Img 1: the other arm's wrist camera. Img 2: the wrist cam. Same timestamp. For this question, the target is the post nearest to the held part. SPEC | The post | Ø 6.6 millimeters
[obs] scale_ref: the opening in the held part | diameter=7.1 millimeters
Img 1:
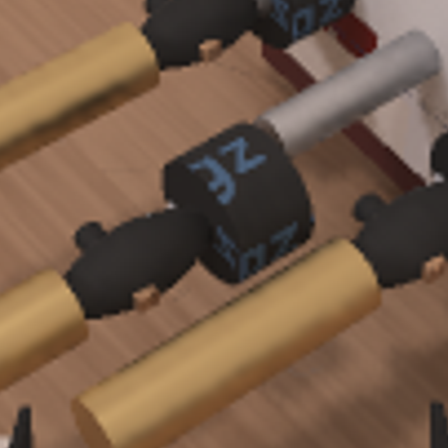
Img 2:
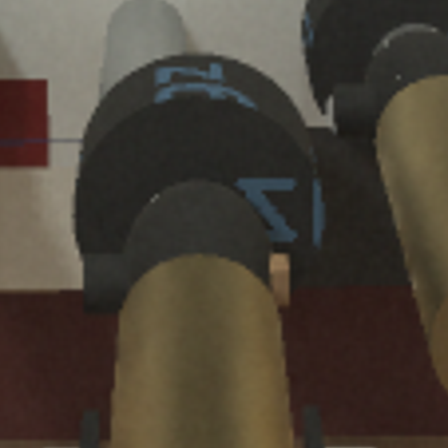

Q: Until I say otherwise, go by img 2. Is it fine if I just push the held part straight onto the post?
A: No. Move the held part 4.1 mm to the left and 2.0 mm nearer to the camera. Then guide it straight on.
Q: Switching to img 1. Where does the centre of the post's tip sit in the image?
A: (269, 140)
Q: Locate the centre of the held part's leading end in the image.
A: (271, 182)
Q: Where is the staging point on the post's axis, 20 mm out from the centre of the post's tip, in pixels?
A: (134, 218)
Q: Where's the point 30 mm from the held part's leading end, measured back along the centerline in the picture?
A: (63, 305)
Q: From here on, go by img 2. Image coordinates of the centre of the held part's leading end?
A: (196, 165)
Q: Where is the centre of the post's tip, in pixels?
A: (140, 125)
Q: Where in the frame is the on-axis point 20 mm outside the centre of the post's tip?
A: (134, 222)
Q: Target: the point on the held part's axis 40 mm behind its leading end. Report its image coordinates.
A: (201, 409)
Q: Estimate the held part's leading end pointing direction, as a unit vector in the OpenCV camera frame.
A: [0.03, -0.21, 0.98]
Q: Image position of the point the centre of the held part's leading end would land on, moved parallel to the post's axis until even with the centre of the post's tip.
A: (196, 153)
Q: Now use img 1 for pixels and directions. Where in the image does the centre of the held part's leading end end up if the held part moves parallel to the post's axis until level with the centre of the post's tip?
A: (289, 172)
